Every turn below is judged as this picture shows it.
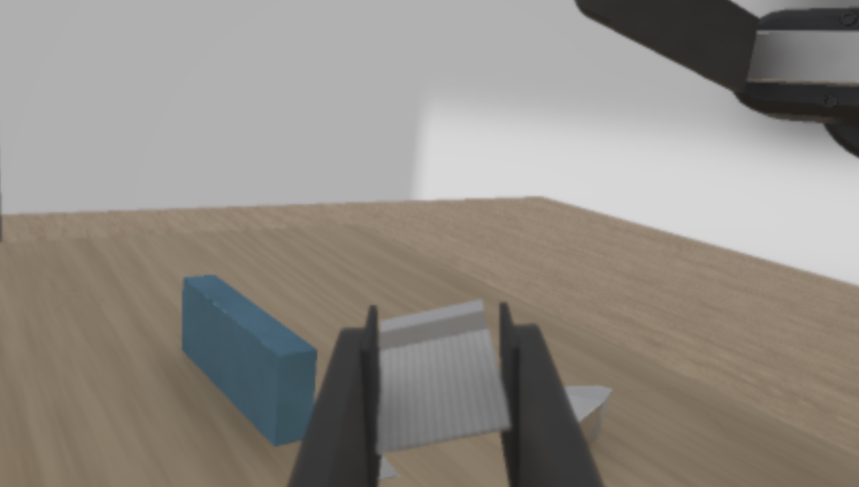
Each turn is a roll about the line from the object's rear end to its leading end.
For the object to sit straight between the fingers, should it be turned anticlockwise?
no
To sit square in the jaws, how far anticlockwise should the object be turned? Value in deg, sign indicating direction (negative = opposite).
-11
